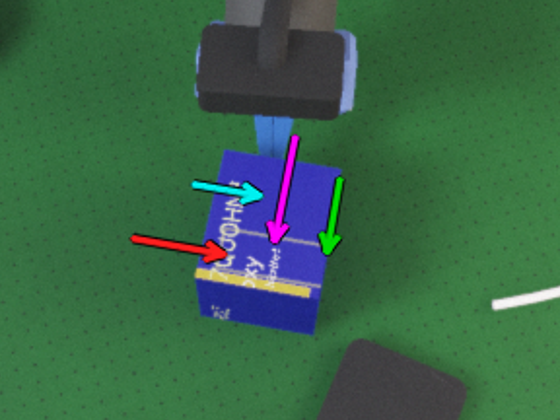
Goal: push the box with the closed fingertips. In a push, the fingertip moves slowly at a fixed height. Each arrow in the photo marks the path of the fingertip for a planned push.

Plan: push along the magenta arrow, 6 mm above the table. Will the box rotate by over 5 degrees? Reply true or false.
false

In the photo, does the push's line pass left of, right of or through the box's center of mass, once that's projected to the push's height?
Through it

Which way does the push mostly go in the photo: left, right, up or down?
down
